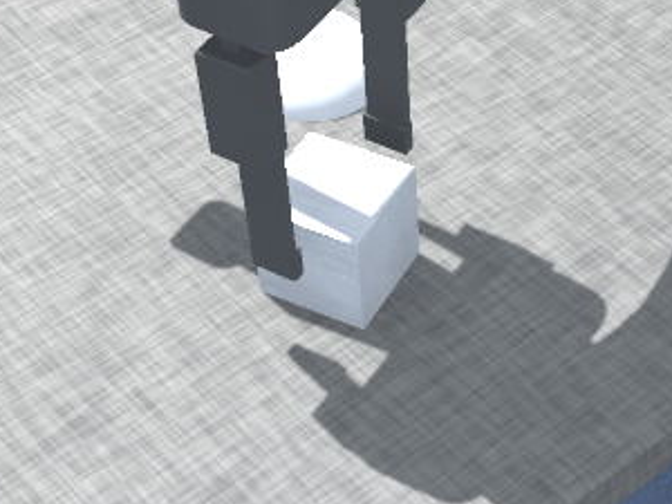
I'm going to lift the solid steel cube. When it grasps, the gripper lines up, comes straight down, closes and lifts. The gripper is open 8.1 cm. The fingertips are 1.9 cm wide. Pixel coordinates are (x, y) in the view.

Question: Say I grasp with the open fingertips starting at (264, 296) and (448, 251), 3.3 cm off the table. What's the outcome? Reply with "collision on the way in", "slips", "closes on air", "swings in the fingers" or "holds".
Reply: slips
